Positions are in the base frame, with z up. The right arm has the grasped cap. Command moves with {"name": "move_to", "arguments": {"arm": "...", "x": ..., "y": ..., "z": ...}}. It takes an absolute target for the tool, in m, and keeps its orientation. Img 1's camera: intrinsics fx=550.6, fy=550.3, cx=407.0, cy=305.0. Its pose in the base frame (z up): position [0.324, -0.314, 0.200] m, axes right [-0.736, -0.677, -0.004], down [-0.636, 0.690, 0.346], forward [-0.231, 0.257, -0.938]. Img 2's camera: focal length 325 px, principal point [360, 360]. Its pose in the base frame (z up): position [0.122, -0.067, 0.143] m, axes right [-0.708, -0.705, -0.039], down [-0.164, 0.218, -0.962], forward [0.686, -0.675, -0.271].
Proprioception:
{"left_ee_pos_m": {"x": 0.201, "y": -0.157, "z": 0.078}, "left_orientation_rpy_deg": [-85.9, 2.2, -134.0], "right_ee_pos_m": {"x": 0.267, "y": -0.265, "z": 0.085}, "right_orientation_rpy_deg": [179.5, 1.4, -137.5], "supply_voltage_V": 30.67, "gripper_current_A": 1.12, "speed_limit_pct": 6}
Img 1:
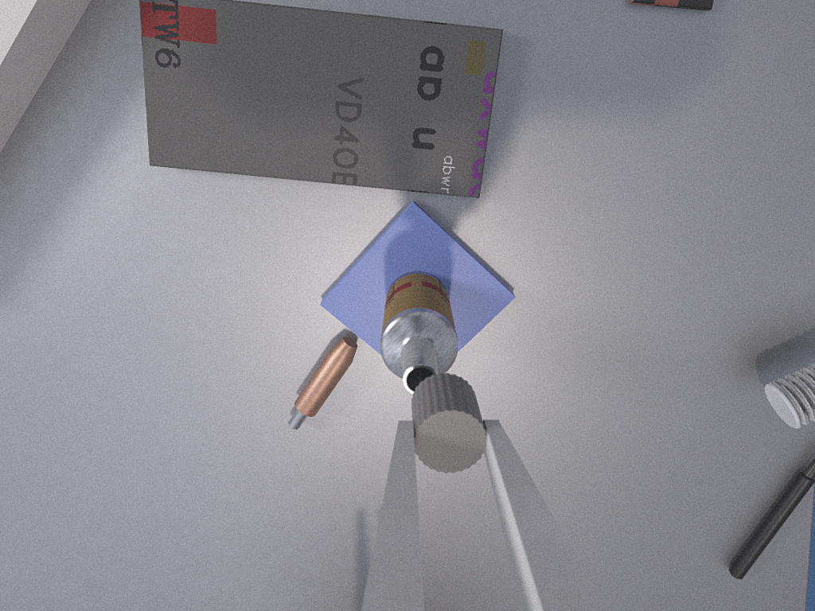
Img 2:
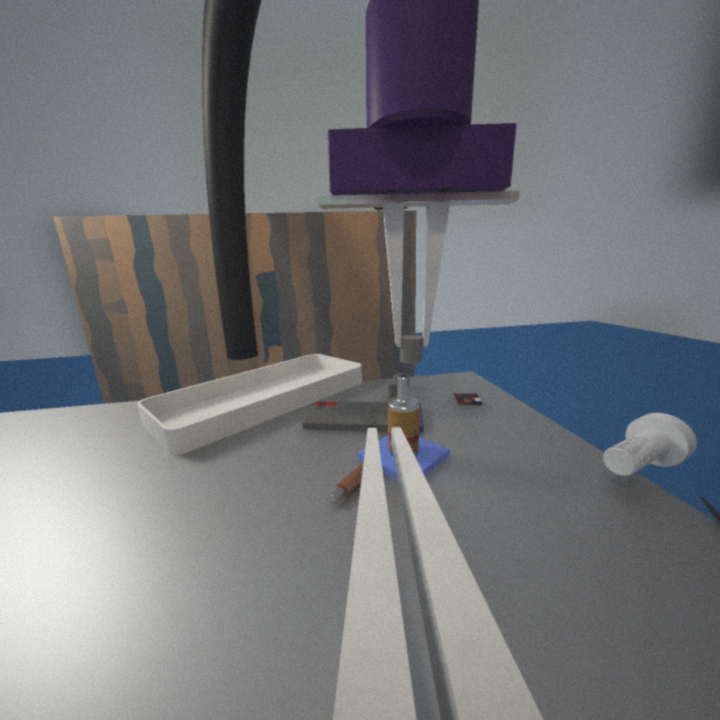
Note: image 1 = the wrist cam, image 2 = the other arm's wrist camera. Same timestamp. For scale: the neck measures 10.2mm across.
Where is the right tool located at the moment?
{"x": 0.267, "y": -0.265, "z": 0.085}
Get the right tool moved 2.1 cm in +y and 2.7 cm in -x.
{"name": "move_to", "arguments": {"arm": "right", "x": 0.240, "y": -0.244, "z": 0.085}}
